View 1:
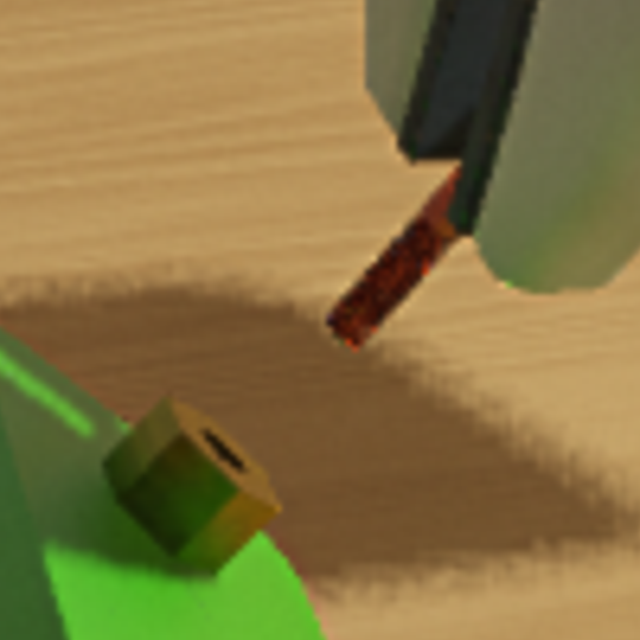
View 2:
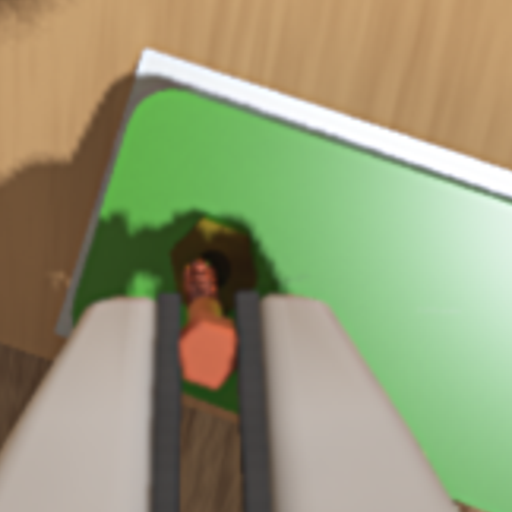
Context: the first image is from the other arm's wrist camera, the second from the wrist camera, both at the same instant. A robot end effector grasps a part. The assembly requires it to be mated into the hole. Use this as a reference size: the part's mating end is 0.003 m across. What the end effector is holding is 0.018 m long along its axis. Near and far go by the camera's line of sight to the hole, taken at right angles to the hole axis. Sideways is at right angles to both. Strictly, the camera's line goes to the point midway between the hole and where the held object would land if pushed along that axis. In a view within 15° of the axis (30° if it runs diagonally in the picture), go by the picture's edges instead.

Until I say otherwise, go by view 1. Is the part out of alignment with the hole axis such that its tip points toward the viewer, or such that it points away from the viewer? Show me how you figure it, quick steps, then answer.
If it were straight, the part would be seen about 82° from end-on
It's seen about 69° from end-on
Its rear end leans 82 - 69 = 13° toward the viewer, so its tip points away from the viewer
Answer: away

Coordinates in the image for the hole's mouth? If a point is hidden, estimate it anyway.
(224, 451)

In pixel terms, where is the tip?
(343, 332)

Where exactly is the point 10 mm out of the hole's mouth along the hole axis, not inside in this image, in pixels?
(341, 331)

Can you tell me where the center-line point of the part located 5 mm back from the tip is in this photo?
(396, 272)

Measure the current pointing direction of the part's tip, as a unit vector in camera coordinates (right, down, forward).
[-0.55, 0.68, 0.49]

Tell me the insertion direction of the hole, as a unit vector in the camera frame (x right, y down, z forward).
[-0.65, 0.70, 0.30]

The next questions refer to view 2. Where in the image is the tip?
(199, 276)

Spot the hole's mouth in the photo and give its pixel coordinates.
(213, 268)

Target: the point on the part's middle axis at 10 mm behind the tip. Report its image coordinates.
(204, 318)

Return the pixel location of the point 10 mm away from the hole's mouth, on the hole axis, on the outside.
(205, 285)

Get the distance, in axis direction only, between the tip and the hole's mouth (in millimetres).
9.9 mm

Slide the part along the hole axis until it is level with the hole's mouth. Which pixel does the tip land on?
(207, 260)

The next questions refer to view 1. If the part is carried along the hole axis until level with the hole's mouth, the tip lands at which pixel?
(227, 450)

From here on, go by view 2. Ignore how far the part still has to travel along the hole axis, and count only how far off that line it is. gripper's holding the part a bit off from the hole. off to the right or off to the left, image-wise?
to the left

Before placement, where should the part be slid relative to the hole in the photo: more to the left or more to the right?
It should be slid more to the right.
